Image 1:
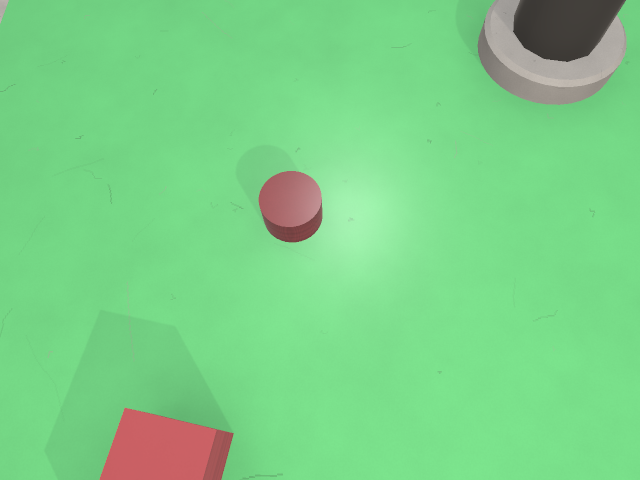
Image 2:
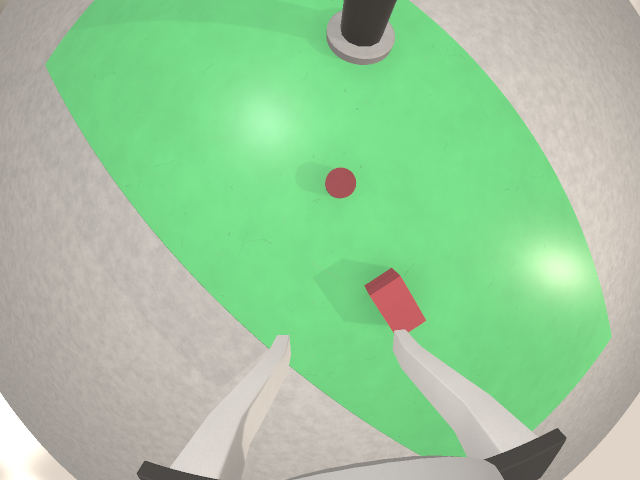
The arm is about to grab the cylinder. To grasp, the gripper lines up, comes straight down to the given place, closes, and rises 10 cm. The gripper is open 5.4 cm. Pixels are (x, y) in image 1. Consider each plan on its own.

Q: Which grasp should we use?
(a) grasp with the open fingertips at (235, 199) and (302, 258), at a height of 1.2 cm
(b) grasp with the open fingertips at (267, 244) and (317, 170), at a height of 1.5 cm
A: (b)

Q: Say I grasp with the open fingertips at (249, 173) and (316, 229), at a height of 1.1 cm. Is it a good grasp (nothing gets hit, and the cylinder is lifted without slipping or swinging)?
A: Yes.

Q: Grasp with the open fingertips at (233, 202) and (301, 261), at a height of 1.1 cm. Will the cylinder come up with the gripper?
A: No.

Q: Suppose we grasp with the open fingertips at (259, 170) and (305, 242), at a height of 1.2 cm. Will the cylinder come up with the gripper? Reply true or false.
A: true

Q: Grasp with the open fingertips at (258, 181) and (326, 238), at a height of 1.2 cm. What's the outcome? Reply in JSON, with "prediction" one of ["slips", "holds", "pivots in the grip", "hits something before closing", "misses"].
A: {"prediction": "holds"}

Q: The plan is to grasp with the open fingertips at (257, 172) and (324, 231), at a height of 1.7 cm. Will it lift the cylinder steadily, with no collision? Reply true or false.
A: true
